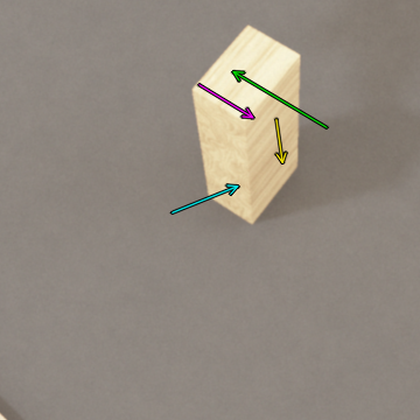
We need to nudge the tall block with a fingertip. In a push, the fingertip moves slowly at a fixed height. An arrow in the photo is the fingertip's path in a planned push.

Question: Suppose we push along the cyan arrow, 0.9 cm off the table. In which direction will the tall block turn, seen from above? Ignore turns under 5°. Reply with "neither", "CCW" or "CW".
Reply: neither
